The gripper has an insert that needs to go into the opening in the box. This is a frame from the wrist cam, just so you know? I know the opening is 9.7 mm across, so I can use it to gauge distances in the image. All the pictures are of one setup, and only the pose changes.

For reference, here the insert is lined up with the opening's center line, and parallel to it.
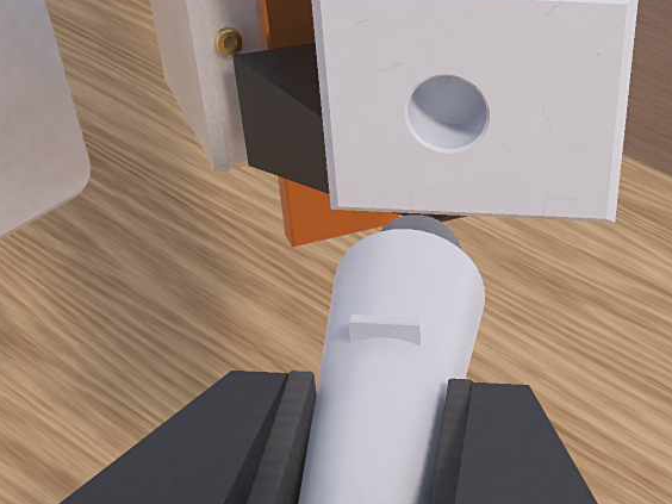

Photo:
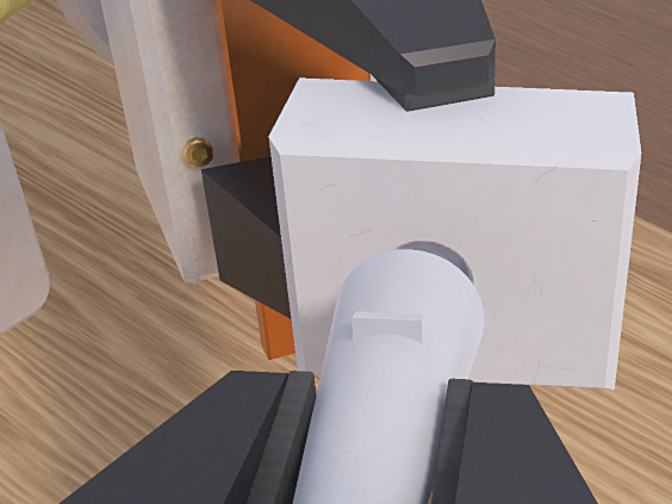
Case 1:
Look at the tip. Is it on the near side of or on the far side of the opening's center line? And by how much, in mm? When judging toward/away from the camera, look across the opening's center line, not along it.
Near side, 4.2 mm
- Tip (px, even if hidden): [418, 284]

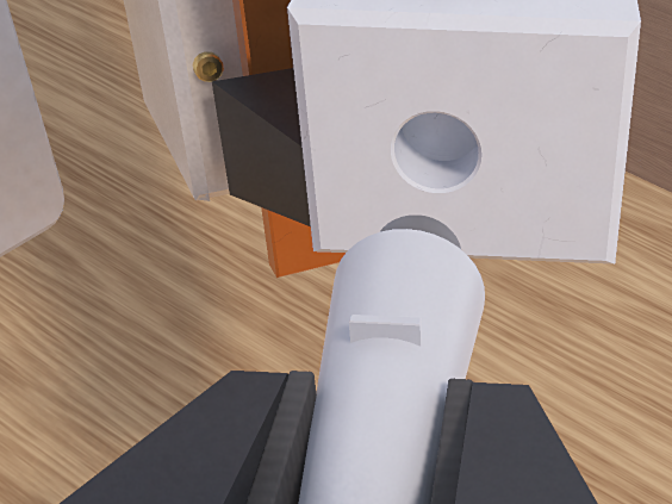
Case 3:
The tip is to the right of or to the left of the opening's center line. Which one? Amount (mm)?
Right, 0.1 mm
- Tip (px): [418, 250]
